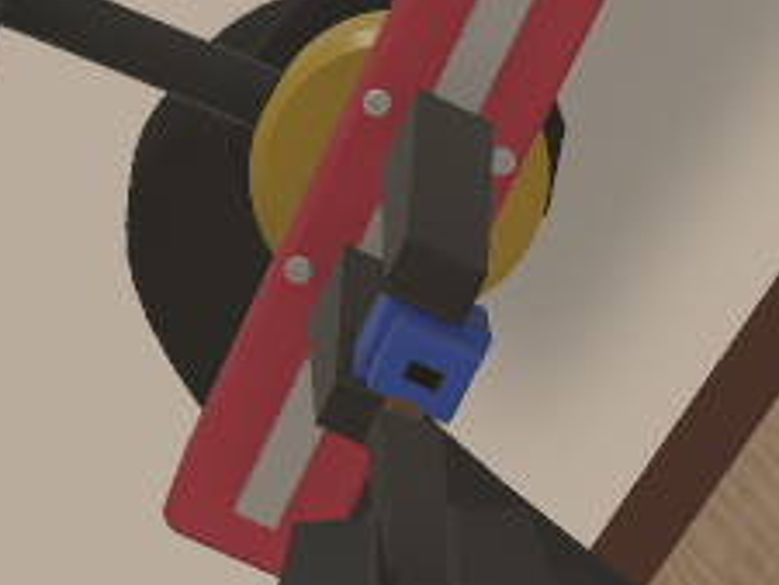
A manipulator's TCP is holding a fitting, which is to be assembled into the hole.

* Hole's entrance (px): (423, 376)
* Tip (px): (401, 405)
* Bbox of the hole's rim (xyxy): [403, 361, 442, 391]
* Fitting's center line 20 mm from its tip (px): (409, 507)
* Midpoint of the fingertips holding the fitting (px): (414, 554)
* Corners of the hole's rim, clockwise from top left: (411, 361), (442, 375), (434, 391), (403, 377)
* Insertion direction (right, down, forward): [0.02, -0.23, 0.97]
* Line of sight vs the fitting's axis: 31°
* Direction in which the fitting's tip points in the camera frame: [-0.02, -0.42, 0.91]
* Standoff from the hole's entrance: 22 mm
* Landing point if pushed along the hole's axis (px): (401, 349)
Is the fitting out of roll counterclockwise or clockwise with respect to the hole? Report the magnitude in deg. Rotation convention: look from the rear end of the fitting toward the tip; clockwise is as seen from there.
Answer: Unclear from this view: somewhere between 1° clockwise and 27° counterclockwise. A closer look or another angle would help.
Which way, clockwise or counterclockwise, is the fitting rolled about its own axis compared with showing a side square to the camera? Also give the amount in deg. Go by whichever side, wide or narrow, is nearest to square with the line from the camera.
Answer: Unclear from this view: probably between 47° clockwise and 18° clockwise. A closer look or another angle would help.
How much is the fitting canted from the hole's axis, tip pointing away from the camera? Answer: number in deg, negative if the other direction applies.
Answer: -12
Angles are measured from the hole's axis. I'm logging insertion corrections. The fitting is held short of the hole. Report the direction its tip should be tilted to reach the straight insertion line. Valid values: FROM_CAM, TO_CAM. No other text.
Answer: FROM_CAM
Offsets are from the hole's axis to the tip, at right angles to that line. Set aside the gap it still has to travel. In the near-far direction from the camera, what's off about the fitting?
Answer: It's too near the camera.
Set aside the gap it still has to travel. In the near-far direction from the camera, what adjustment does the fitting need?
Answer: Move it farther from the camera.
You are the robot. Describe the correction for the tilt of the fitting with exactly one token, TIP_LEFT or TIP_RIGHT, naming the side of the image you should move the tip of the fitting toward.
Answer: TIP_RIGHT
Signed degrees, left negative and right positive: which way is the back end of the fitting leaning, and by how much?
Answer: +2°
